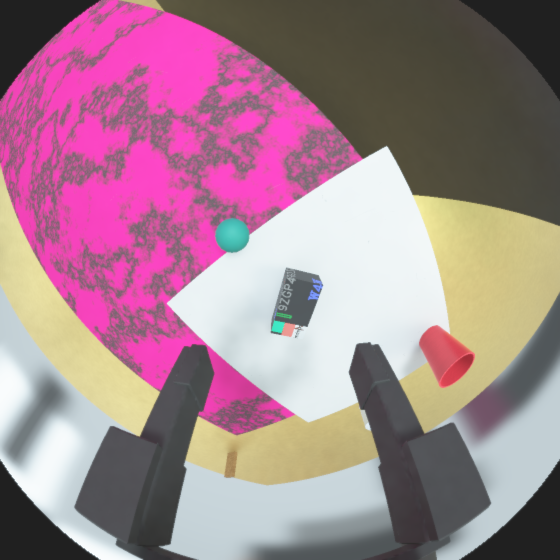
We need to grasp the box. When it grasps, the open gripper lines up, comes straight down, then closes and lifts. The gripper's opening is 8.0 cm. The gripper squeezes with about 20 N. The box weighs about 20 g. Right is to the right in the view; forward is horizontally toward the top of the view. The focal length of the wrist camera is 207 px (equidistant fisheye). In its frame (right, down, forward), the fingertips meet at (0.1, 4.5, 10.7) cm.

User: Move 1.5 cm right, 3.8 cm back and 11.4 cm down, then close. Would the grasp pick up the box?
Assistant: Yes

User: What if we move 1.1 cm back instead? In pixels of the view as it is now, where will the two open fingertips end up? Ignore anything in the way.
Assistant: (214, 372) and (348, 371)

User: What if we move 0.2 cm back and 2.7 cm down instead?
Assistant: (221, 334) and (340, 333)

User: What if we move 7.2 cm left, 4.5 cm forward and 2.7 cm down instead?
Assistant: (120, 270) and (225, 266)

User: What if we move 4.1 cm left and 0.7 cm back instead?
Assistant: (155, 360) and (279, 369)
